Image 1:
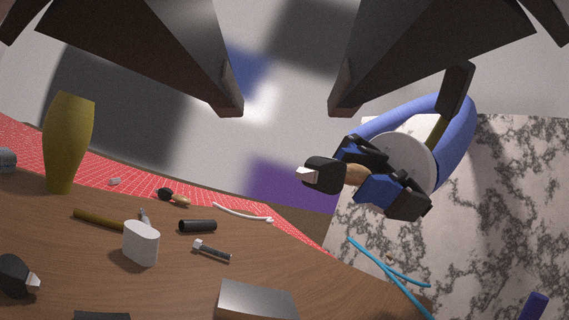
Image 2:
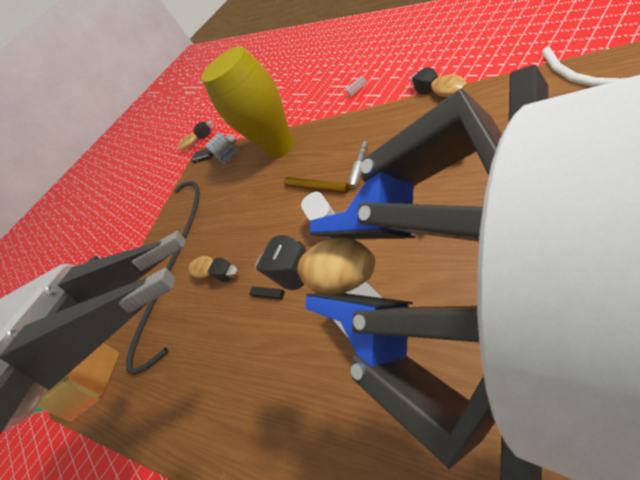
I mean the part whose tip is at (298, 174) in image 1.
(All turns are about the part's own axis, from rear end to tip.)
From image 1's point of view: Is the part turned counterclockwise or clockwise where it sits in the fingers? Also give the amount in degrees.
Counterclockwise, 27 degrees
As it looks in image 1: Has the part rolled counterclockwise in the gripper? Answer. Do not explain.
Yes
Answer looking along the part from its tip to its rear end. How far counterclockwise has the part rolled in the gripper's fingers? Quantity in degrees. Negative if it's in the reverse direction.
27
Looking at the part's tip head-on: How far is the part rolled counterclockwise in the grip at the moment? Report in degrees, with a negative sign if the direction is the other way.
27
